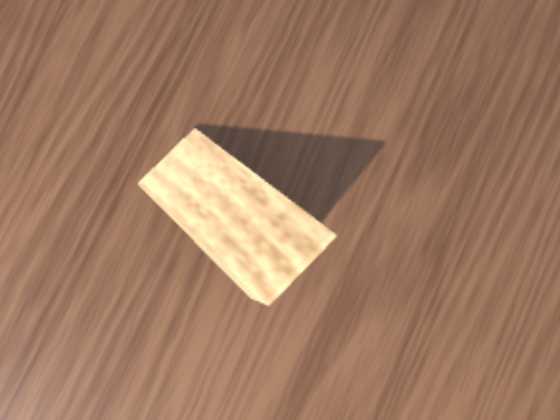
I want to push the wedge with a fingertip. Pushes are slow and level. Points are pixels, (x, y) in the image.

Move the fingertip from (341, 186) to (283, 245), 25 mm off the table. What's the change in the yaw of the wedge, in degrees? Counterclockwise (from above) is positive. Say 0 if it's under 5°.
-20
